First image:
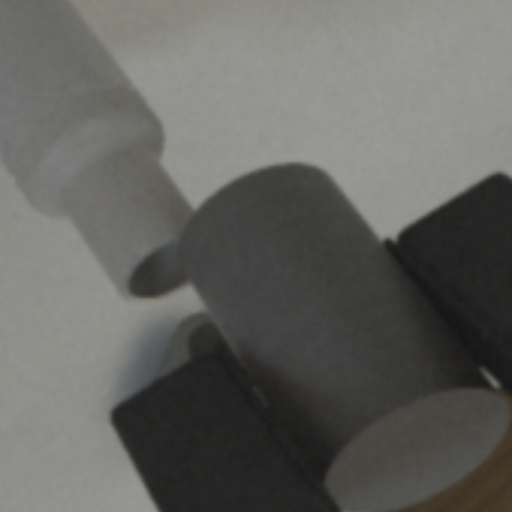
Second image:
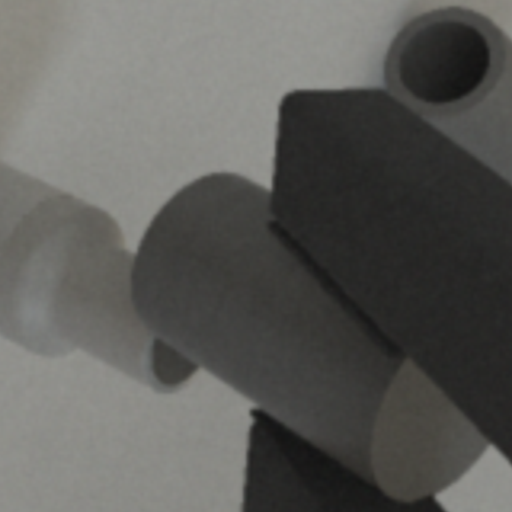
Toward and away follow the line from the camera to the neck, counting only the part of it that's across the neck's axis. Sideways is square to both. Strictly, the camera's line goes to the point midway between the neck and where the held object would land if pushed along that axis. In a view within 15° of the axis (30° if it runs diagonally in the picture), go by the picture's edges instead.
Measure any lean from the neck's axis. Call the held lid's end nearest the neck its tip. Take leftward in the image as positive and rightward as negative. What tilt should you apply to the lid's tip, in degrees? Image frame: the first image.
3°
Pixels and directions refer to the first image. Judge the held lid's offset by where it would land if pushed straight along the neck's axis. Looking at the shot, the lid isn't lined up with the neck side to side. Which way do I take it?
Left
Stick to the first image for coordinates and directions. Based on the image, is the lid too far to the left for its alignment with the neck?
No
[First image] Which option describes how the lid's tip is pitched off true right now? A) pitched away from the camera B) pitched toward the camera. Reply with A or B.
A
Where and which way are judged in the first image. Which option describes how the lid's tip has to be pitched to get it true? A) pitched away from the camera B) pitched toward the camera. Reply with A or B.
B
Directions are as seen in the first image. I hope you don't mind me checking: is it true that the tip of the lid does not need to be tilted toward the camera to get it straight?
No
